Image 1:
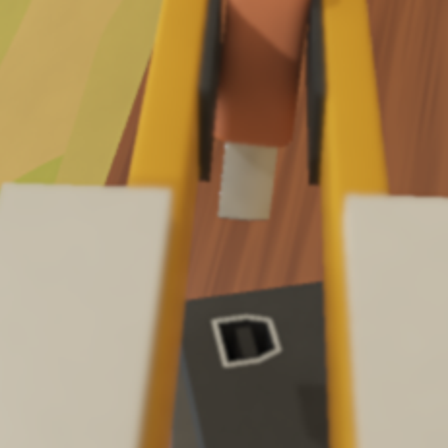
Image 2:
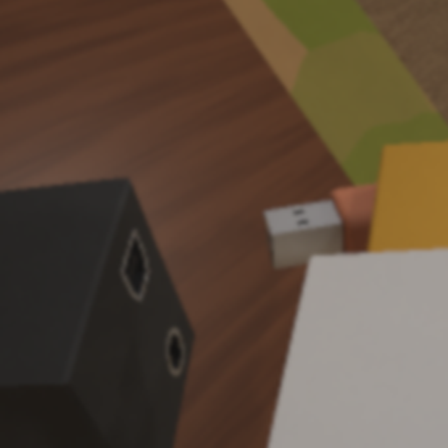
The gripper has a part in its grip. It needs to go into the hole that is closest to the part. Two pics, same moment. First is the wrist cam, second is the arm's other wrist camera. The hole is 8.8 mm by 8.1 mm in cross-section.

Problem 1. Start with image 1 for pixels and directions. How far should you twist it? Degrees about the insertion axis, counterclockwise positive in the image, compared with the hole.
+14
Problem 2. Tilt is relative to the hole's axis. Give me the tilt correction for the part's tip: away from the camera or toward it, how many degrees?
Away from the camera, 19°
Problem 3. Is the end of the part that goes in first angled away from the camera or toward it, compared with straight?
toward
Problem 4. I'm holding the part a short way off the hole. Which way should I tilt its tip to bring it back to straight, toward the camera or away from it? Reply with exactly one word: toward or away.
away
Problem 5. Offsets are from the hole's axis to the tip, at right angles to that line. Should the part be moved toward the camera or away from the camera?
toward the camera
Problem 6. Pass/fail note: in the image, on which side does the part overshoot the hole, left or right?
Left
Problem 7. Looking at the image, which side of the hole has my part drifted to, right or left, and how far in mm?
Left, 1 mm
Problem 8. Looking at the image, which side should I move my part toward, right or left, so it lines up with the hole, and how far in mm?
Right, 1 mm
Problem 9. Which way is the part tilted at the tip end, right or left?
Left
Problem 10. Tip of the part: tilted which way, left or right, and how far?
5° to the left
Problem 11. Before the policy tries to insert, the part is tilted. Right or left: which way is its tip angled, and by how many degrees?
Left, 5 degrees
